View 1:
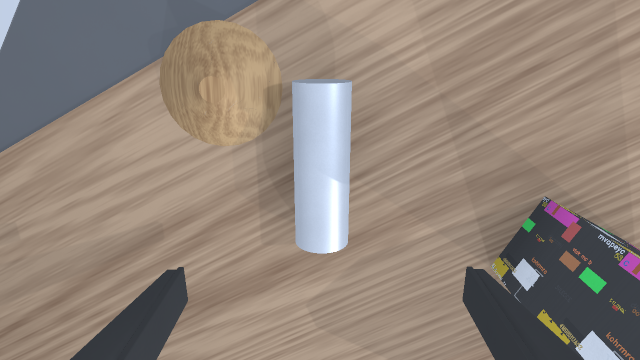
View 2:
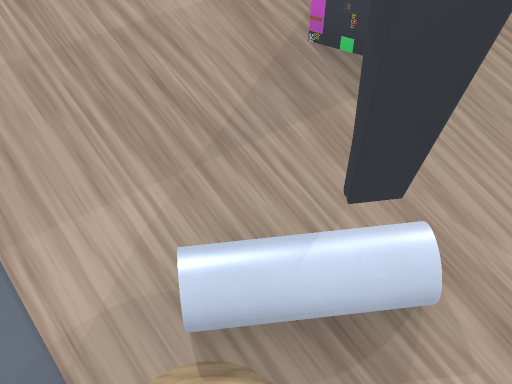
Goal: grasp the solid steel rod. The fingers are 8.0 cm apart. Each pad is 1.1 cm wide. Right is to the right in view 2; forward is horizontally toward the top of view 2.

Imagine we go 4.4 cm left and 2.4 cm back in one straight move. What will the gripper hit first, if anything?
Nothing
